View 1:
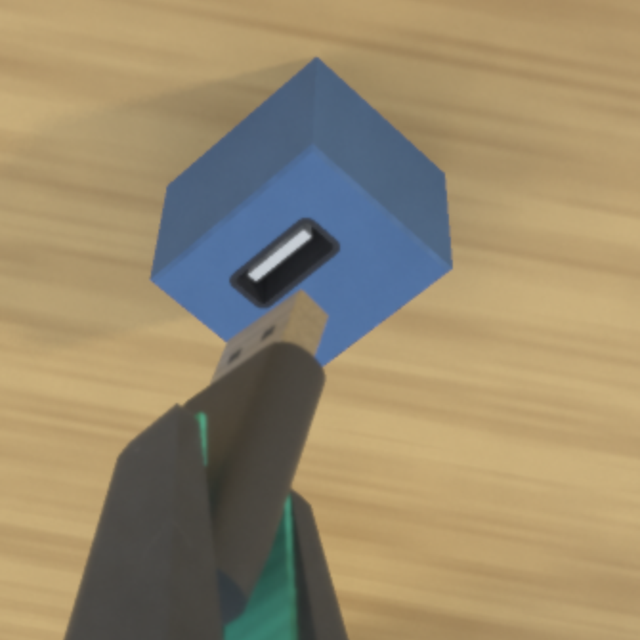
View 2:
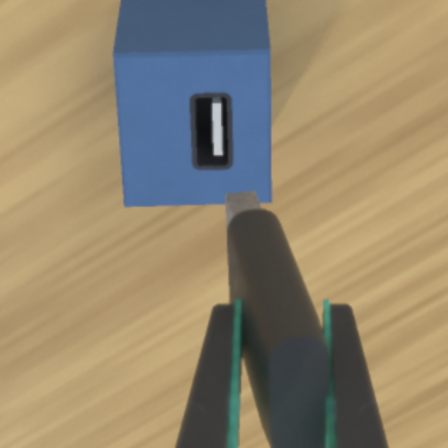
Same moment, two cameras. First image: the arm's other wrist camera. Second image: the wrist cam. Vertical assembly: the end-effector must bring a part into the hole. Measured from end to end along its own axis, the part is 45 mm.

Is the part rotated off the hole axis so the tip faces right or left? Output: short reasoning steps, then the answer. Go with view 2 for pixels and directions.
Tip at (241, 228)
30 mm back along its center line: (277, 334)
If it were straight, that would be at (246, 361)
The difference has a component of 30.9 px right
At about 7.92 px/mm, that's 30.9 / 7.92 = 3.9 mm
Its tail end leans asin(3.9 / 30) = 7° that way, so its tip points left
Answer: Left
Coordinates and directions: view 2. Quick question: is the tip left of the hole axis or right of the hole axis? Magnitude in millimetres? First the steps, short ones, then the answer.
Tip at (241, 228), hole at (211, 132)
Gap along the axis ≈ 21.4 mm
Pushed straight in, it lands at (238, 154)
Its miss has a component of 26.1 px right
Scale that way ≈ 6.22 px/mm
Offset = 26.1 / 6.22 = 4.2 mm
Answer: 4.2 mm right
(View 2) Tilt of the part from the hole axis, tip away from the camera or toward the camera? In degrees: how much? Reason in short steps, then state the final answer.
If it were straight, the part would be seen about 34° from end-on
It's seen about 28° from end-on
Its tail end leans 34 - 28 = 6° toward the camera, so its tip points away from the camera
Answer: 6° away
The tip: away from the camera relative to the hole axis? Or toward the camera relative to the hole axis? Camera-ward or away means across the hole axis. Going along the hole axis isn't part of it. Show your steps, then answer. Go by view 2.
View 2: tip at (241, 228), hole at (211, 132)
View 1: tip at (277, 328), hole at (284, 263)
Let g be the gap along the axis, d the offset away from view 2's camera, and s the offset to the right in view 2
s ≈ 4.2 mm
In view 2 it looks 14.2 mm out along the axis: 0.5 g + 0.87 d - 0.02 s = 14.2
In view 1 it looks 7.1 mm out along the axis: 0.56 g - 0.61 d - 0.55 s = 7.1
Solving: g = 21.3 mm, d = 4.2 mm
Answer: Away
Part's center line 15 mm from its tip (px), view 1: (245, 411)
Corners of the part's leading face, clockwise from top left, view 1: (226, 340), (301, 287), (330, 315), (254, 367)
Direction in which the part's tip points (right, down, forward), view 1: [0.25, -0.51, 0.83]
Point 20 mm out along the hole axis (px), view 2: (212, 199)
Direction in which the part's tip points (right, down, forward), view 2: [-0.18, -0.36, 0.91]
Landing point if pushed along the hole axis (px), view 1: (284, 222)
